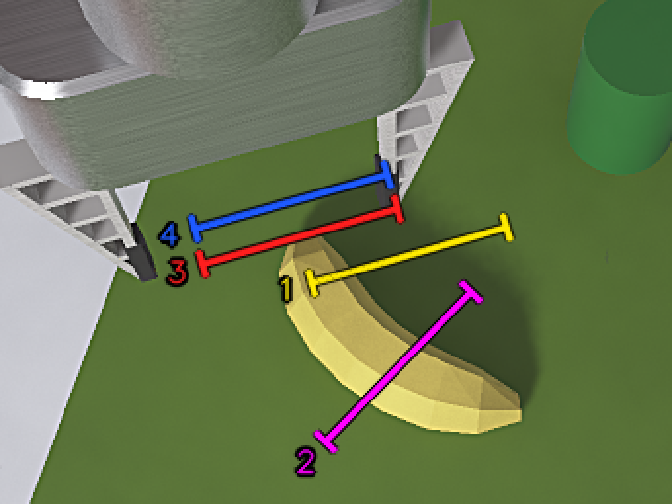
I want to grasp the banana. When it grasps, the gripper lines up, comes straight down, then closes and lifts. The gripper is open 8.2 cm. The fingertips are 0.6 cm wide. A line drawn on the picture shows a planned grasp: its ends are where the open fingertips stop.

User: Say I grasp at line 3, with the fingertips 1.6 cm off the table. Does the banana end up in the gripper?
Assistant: No.
